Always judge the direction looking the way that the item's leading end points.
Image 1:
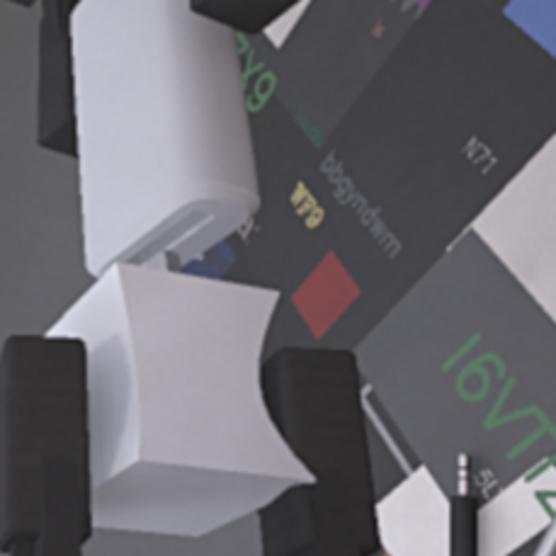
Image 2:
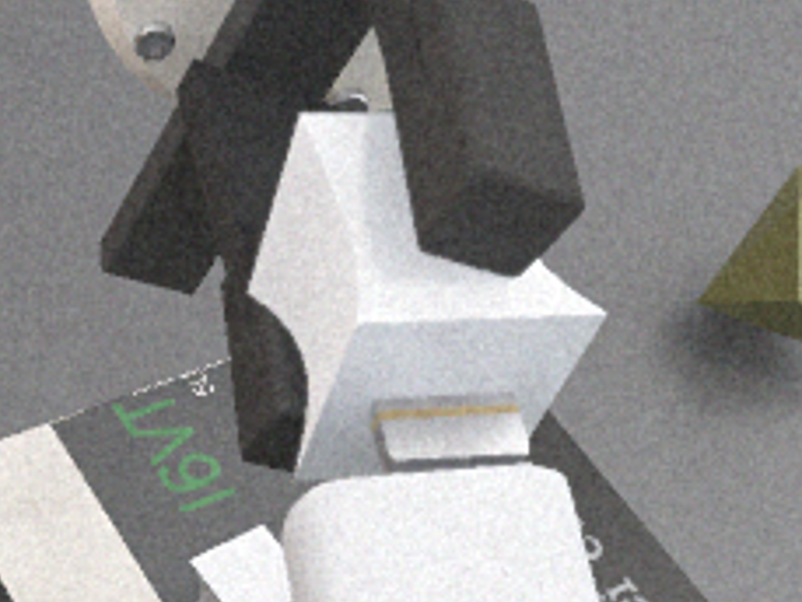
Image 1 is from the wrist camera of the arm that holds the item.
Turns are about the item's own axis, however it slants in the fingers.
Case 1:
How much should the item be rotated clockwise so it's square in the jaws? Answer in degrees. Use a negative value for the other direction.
-16
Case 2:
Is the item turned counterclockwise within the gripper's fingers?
No
